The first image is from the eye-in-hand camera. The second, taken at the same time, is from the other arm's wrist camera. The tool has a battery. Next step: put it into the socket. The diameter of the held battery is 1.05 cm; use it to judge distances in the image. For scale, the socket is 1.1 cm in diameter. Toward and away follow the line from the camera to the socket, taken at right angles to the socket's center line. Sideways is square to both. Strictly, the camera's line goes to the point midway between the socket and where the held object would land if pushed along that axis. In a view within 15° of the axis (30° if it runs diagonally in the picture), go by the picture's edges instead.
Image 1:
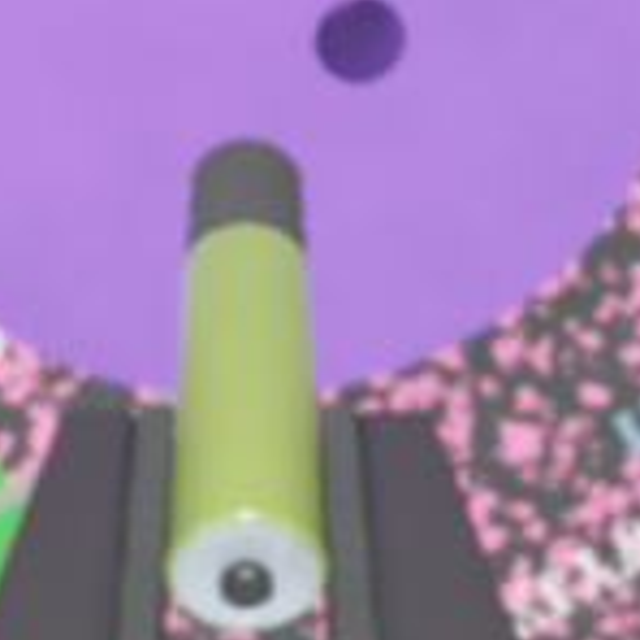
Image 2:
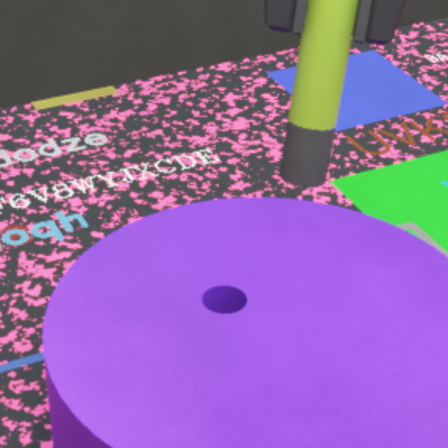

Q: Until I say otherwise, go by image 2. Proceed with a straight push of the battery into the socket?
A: No. Tilt the battery's back end 5 degrees to the left and 11 degrees toward the viewer, pivoting on its leading end. Move the battery 16 mm to the left and 3 mm toward the viewer. Then guide it straight in.
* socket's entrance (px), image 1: (360, 40)
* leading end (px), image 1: (246, 183)
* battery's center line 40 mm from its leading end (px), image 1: (246, 527)
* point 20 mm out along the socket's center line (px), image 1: (392, 99)
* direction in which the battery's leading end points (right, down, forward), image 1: [0.00, -0.45, 0.89]
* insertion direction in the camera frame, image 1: [-0.09, -0.27, 0.96]
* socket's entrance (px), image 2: (224, 299)
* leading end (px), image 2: (302, 179)
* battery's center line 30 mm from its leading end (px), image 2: (324, 47)
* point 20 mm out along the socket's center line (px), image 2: (226, 231)
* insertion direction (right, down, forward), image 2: [-0.02, 0.80, 0.59]
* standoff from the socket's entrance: 33 mm
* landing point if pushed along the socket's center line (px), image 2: (292, 296)
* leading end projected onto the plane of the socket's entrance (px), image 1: (221, 67)

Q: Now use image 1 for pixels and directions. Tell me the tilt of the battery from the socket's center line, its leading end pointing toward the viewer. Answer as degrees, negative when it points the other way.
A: 9

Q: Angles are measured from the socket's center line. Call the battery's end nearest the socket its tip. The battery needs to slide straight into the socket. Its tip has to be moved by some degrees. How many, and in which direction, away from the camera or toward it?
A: 9 degrees, away from the camera.

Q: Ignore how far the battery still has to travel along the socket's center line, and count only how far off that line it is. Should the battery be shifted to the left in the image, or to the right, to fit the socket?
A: It should be shifted to the right.

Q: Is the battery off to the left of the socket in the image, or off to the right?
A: It's off to the left.
